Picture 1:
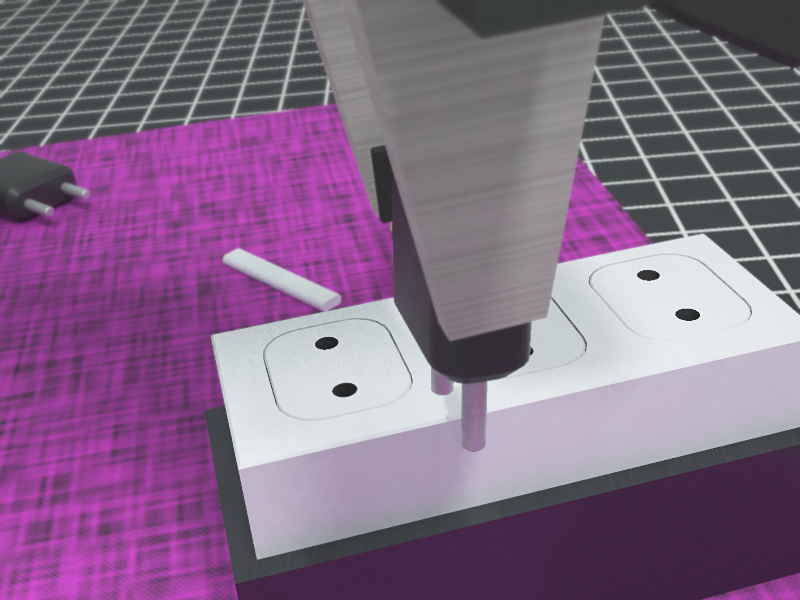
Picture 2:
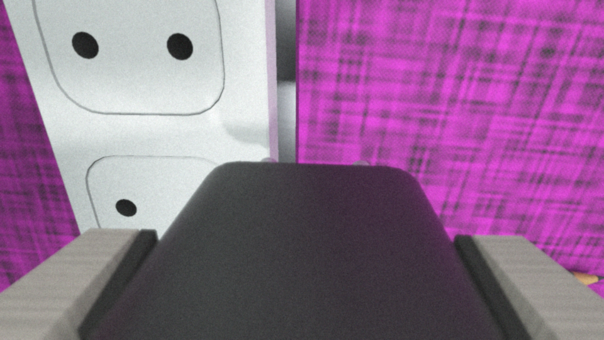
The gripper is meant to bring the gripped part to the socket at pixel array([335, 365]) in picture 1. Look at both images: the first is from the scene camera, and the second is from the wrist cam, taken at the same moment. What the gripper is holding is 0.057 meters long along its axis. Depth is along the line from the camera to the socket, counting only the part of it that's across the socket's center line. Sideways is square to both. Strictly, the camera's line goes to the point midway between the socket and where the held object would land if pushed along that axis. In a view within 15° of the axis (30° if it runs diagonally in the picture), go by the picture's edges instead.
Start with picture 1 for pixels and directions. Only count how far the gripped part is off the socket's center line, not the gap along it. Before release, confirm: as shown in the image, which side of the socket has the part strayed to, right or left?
Right
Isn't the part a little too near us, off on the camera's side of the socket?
Yes
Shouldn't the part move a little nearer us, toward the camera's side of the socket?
No
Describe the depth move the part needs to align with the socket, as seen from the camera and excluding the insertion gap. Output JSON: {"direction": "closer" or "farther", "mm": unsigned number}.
{"direction": "farther", "mm": 33.1}
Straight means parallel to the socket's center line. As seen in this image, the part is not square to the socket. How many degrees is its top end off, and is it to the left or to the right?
4.1 degrees, to the right
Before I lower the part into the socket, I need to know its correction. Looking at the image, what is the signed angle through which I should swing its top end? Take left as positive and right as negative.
4.1°
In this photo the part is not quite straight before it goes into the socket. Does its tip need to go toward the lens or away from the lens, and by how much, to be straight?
Away from the lens, 3.2°
